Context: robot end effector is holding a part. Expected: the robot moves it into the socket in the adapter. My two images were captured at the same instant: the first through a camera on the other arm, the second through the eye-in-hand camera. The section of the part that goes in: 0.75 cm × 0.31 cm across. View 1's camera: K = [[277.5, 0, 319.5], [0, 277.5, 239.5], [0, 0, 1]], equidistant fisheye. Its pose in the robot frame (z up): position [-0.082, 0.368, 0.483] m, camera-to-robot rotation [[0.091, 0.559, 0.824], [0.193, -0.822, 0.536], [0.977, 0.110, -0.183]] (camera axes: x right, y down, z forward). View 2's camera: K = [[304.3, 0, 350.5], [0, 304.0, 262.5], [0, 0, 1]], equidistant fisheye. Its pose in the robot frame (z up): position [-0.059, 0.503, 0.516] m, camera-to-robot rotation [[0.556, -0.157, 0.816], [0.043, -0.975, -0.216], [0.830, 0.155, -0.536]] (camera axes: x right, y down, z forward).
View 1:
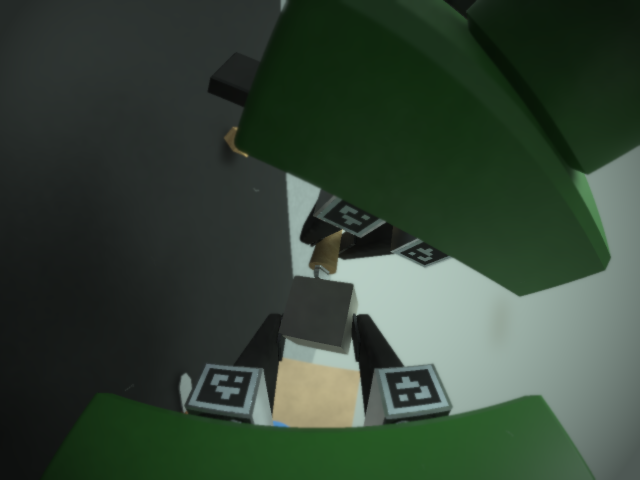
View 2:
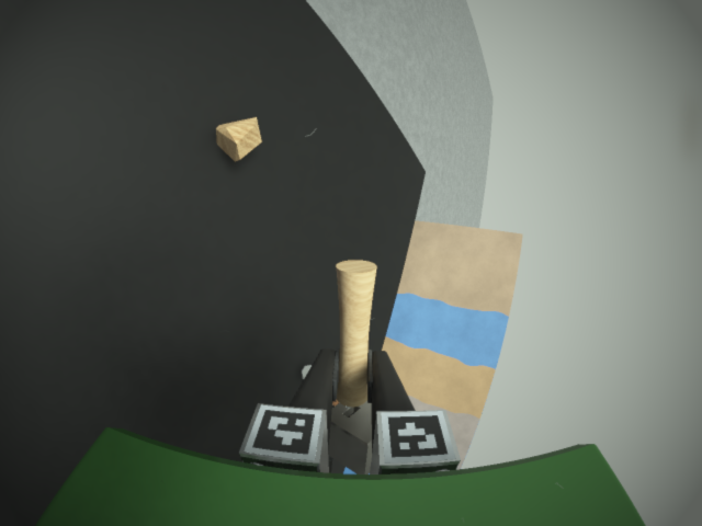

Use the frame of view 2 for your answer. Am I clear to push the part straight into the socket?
No. Roll the part 22° anticlockwise, as seen from its tail end. Then guide it straight in.
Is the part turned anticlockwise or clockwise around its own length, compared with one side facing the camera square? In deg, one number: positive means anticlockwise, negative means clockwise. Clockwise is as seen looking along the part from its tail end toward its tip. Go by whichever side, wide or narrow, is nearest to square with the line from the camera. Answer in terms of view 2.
+30
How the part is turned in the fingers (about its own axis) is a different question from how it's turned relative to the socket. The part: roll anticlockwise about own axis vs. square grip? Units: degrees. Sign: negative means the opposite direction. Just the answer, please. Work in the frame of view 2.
+30
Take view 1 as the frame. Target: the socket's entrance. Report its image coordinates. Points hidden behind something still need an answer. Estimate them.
[317, 286]
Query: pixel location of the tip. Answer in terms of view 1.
[319, 279]
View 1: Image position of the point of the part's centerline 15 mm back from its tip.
[326, 249]
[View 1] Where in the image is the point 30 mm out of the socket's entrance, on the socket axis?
[332, 228]
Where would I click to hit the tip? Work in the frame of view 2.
[351, 405]
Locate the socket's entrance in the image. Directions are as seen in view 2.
[351, 410]
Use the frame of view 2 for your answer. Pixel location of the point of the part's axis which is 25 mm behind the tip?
[353, 358]
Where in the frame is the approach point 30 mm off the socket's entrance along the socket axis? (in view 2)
[354, 354]
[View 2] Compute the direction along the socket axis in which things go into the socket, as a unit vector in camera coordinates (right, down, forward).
[-0.03, 0.95, 0.31]
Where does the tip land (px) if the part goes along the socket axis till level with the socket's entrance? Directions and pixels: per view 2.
[351, 410]
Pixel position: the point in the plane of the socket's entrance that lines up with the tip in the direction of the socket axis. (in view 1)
[317, 286]
